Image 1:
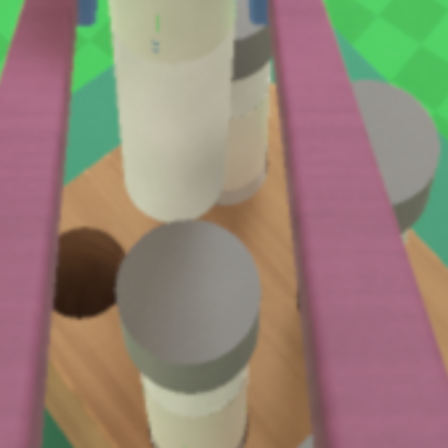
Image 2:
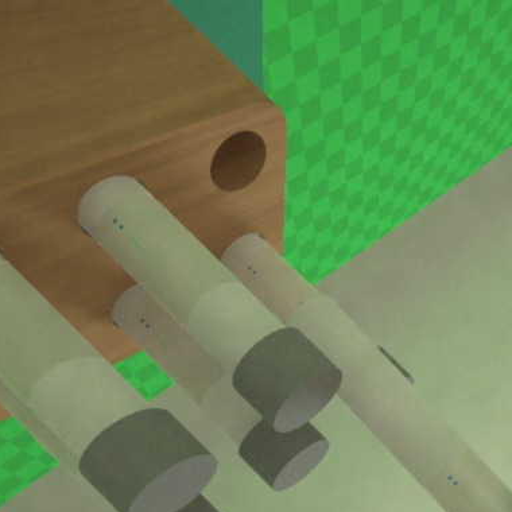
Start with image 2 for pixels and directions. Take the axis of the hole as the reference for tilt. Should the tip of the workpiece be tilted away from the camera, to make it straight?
No

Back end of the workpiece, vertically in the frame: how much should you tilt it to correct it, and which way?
2°, up

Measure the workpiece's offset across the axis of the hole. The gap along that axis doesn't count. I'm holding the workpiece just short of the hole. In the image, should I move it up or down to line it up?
up

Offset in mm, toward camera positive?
-7.7 mm

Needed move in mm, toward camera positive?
7.7 mm

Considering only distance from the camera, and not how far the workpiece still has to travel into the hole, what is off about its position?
It is too far from the camera
